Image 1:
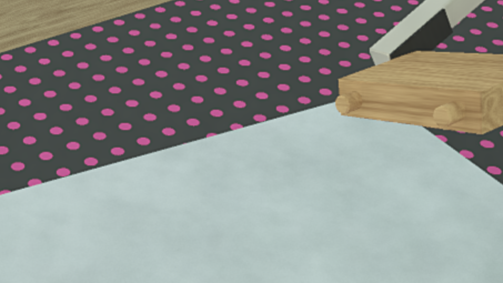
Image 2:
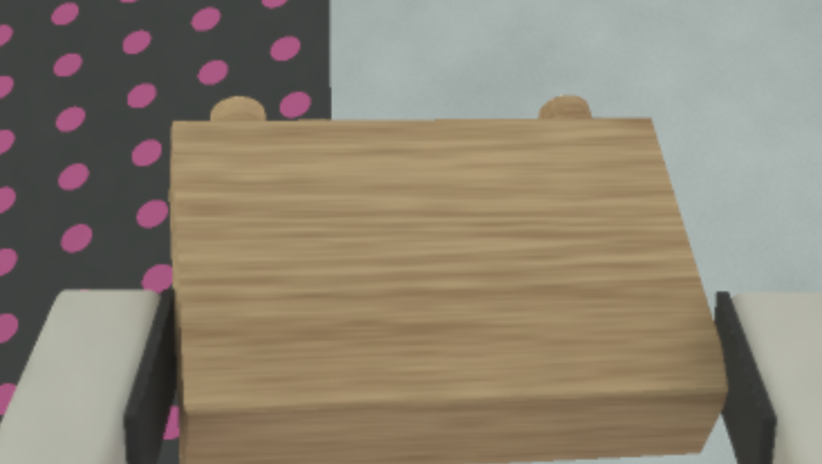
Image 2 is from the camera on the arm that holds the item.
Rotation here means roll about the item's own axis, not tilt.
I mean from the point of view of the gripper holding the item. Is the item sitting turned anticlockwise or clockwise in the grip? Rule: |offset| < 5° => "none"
Clockwise
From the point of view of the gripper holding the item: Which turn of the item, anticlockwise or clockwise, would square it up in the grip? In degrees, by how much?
7.5° anticlockwise
